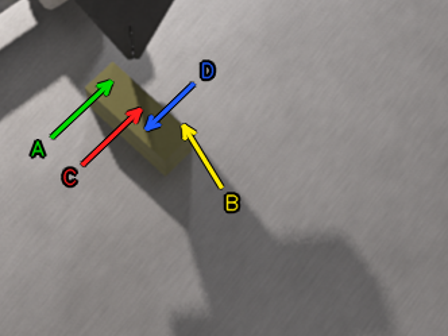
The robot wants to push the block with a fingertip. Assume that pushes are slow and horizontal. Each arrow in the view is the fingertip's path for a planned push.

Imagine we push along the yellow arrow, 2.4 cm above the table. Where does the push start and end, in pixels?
From (221, 186) to (183, 126)

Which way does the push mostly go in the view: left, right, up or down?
up

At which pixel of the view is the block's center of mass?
(139, 119)

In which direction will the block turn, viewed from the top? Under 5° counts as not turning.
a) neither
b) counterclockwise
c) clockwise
b
